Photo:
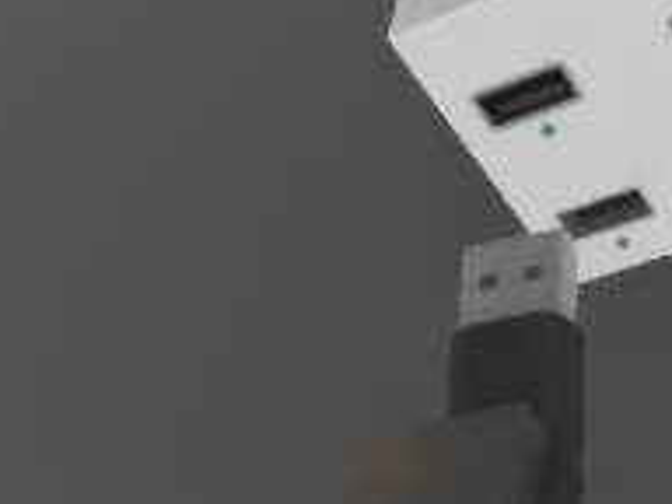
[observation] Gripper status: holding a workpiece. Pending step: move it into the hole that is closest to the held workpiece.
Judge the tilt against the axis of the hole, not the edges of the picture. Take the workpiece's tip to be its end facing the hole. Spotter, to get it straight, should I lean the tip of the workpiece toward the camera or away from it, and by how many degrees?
Away from the camera, 8°

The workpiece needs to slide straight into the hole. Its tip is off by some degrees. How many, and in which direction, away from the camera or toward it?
8 degrees, toward the camera.

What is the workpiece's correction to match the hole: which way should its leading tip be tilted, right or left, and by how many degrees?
Right, 6 degrees

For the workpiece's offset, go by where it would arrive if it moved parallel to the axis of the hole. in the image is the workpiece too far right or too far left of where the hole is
too far right

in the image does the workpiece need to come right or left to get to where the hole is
left

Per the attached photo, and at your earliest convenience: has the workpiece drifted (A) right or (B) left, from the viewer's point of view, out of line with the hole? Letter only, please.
A

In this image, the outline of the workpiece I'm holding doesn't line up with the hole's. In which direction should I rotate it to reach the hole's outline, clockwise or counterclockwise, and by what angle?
Counterclockwise, 8°.

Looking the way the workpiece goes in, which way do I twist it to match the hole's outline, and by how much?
Counterclockwise, 8°

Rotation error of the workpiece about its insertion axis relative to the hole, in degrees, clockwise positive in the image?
+8

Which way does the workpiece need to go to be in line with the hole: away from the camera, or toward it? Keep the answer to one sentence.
It needs to go away from the camera.

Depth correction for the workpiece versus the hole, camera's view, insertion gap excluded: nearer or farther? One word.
farther
